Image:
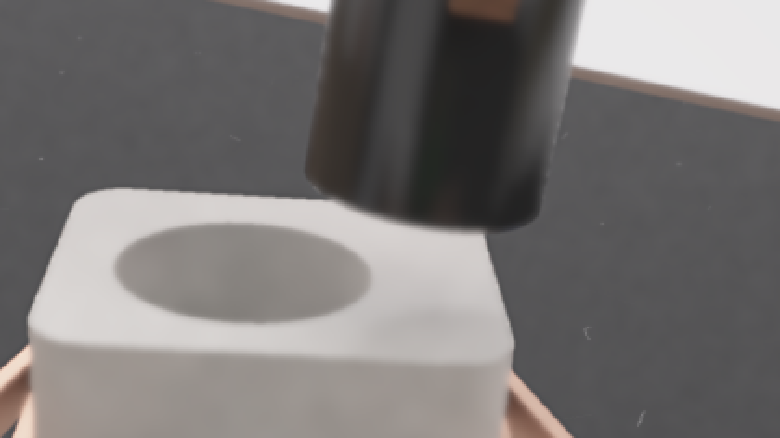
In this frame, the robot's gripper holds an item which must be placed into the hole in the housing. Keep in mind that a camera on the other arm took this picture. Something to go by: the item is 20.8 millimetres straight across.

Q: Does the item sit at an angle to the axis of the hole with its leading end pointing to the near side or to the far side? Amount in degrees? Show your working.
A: If it were straight, the item would be seen about 70° from end-on
It's seen about 73° from end-on
Its back end leans 73 - 70 = 3° to the far side, so its leading end points to the near side
Final answer: near side, 3°
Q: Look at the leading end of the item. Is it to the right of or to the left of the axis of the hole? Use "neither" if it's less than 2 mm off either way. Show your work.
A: Leading end at (421, 193), hole at (244, 269)
Gap along the axis ≈ 10.4 mm
Pushed straight in, it lands at (411, 301)
Its miss has a component of 168.6 px right
Scale that way ≈ 10.89 px/mm
Offset = 168.6 / 10.89 = 15.5 mm
Final answer: right
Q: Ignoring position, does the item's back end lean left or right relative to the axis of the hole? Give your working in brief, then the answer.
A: Leading end at (421, 193)
10 mm back along its center line: (442, 80)
If it were straight, that would be at (432, 80)
The difference has a component of 10.2 px right
At about 11.84 px/mm, that's 10.2 / 11.84 = 0.9 mm
Its back end leans asin(0.9 / 10) = 5° that way, so its leading end points left
Final answer: right
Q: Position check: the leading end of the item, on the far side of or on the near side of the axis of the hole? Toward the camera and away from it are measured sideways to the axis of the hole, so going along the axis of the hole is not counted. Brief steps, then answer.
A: Leading end at (421, 193), hole at (244, 269)
Gap along the axis ≈ 10.4 mm
Pushed straight in, it lands at (411, 301)
Its miss has a component of 20.9 px to the near side
Scale that way ≈ 4.34 px/mm
Offset = 20.9 / 4.34 = 4.8 mm
Final answer: near side
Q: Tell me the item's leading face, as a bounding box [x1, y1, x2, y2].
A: [310, 157, 532, 233]
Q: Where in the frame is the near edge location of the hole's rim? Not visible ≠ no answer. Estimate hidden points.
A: (233, 323)
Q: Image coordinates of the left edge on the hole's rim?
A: (115, 260)
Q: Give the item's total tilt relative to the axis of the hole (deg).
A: 6°
